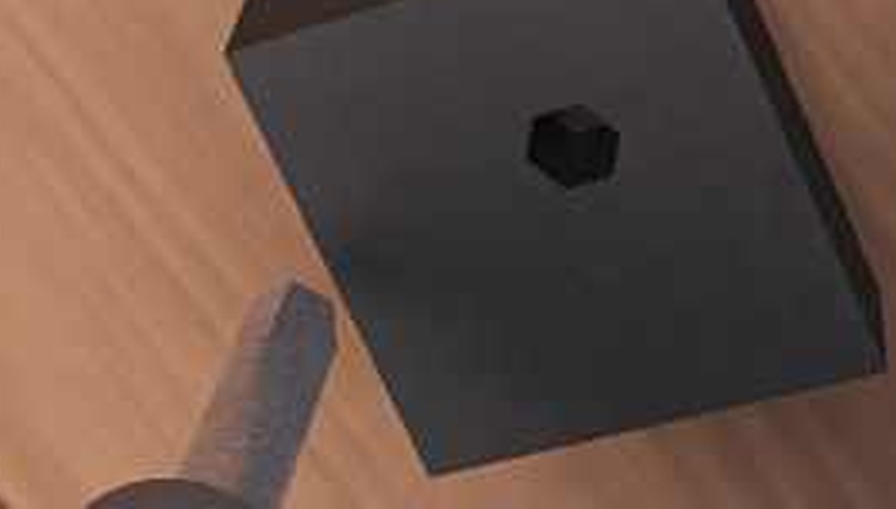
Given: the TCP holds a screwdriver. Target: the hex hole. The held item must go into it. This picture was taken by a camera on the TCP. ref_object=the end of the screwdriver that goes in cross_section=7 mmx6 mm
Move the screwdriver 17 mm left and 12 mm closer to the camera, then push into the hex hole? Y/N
No. That move goes the wrong way. Swing the screwdriver's tail end 11° farther from the camera, pivoting on its tip. Roll it 11° clockwise, as seen from its tail end. Shift the screwdriver 17 mm right and 12 mm closer to the camera. Then push it straight in.
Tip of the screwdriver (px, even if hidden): (295, 321)
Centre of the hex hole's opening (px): (572, 146)
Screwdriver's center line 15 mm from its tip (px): (260, 411)
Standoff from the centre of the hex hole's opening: 13 mm
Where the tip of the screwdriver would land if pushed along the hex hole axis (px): (323, 222)
